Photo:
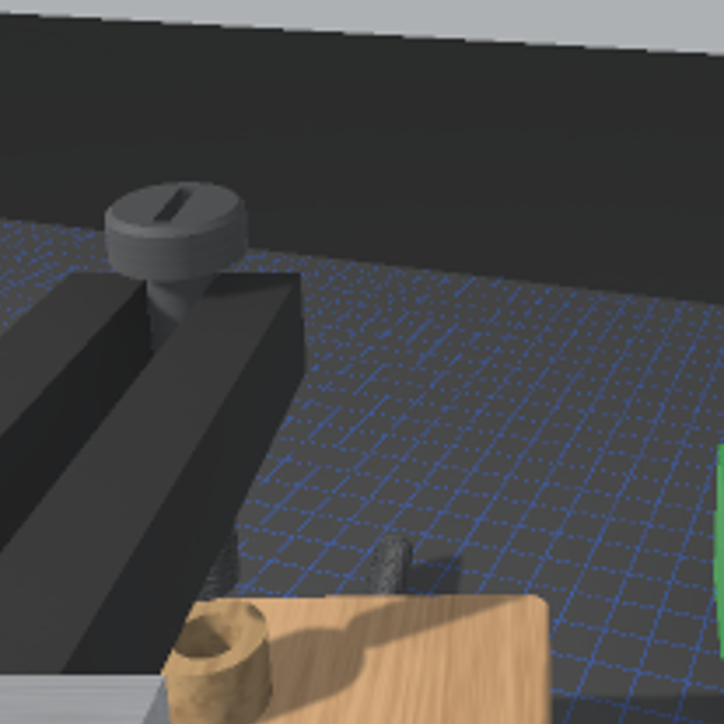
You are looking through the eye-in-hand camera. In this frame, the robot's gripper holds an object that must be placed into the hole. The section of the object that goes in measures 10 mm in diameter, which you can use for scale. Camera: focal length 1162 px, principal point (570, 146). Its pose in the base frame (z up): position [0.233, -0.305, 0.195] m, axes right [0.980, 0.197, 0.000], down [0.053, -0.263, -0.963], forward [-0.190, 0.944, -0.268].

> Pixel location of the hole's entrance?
(208, 635)
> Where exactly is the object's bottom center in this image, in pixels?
(208, 581)
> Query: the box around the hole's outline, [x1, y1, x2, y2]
[172, 613, 244, 659]
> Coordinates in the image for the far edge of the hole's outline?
(206, 614)
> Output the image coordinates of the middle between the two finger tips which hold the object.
(191, 320)
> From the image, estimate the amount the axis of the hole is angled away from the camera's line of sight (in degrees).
53
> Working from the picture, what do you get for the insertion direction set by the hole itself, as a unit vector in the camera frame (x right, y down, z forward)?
[0.00, 0.96, 0.27]
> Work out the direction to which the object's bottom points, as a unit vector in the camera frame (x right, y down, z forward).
[-0.03, 0.94, 0.33]
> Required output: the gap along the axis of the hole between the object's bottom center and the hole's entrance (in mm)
8
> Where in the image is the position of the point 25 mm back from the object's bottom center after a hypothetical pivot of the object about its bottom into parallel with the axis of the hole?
(194, 442)
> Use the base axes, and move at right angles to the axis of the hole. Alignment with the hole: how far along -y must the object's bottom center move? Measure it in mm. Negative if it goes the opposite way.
3
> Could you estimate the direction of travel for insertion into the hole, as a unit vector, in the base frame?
[0.00, 0.00, -1.00]
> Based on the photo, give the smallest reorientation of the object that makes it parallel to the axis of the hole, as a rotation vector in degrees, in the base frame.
[-3, -2, 0]
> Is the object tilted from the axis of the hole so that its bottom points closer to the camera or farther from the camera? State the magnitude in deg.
4° farther
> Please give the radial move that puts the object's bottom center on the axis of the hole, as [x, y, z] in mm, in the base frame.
[0.9, -3.0, 0.0]
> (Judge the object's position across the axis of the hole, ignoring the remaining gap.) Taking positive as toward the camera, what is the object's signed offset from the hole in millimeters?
-3 mm
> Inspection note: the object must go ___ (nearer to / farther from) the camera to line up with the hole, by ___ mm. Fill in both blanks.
Nearer to, 3 mm
